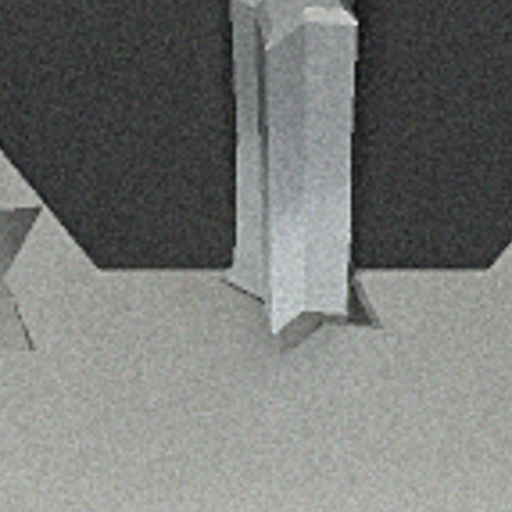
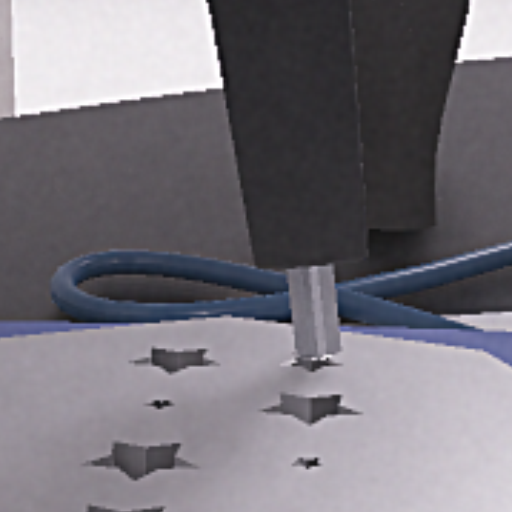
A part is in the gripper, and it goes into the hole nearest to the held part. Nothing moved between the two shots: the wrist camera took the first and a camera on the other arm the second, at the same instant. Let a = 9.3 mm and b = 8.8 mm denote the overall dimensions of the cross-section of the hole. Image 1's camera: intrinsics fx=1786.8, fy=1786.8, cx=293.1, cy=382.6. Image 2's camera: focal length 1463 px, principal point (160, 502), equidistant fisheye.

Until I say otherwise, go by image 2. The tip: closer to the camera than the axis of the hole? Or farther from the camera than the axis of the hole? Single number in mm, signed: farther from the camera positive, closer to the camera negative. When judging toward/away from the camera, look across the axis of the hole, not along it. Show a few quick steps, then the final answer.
Image 2: tip at (319, 353), hole at (311, 362)
Image 1: tip at (292, 285), hole at (308, 278)
Let g be the gap along the axis, d the offset away from image 2's camera, and s the offset to the right in image 2
s ≈ 1.2 mm
In image 2 it looks 1.3 mm out along the axis: 0.96 g + 0.29 d = 1.3
In image 1 it looks -0.9 mm across the axis (right is positive): 1.0 d + 0.05 s = -0.9
Solving: g = 1.6 mm, d = -1.0 mm
Answer: -1.0
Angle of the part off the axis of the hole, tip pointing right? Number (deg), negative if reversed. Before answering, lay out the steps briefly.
Tip at (319, 353)
10 mm back along its center line: (312, 294)
If it were straight, that would be at (320, 294)
The difference has a component of 7.2 px left
At about 6.23 px/mm, that's 7.2 / 6.23 = 1.2 mm
Its rear end leans asin(1.2 / 10) = 7° that way, so its tip points right
Answer: 7
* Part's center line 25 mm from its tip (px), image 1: (292, 21)
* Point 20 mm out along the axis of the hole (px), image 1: (315, 120)
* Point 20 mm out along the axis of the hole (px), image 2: (313, 242)
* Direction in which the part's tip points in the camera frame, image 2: [0.13, 0.92, 0.38]
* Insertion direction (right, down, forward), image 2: [0.02, 0.92, 0.38]
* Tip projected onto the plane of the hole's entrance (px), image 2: (318, 363)
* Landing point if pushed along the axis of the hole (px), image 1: (292, 296)
